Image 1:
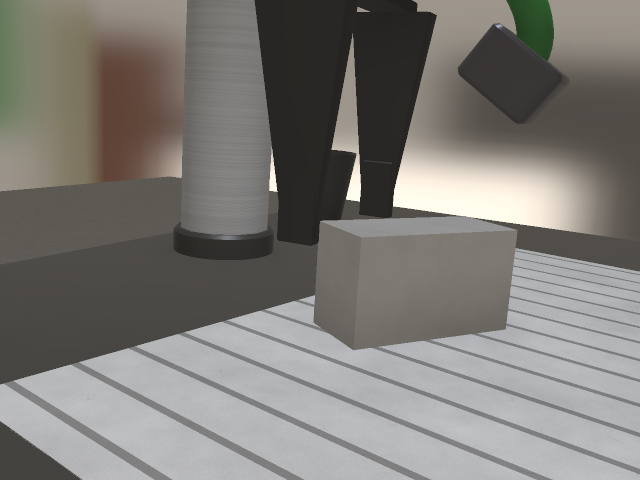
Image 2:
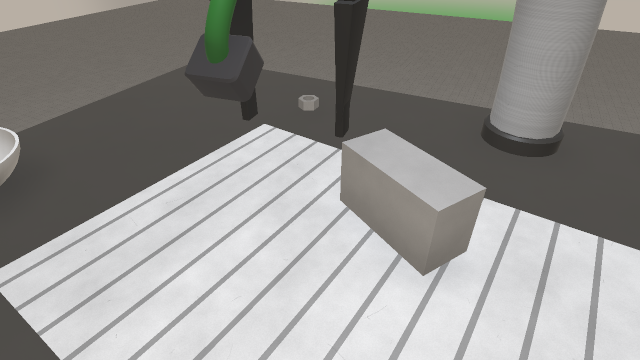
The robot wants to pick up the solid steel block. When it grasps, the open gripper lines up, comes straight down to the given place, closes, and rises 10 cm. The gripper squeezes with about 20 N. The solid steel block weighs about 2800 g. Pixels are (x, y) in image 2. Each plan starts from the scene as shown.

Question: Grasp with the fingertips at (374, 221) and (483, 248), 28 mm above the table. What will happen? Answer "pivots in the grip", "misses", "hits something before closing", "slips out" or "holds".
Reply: slips out

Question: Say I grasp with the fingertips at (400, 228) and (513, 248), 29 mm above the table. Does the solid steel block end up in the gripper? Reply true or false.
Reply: false
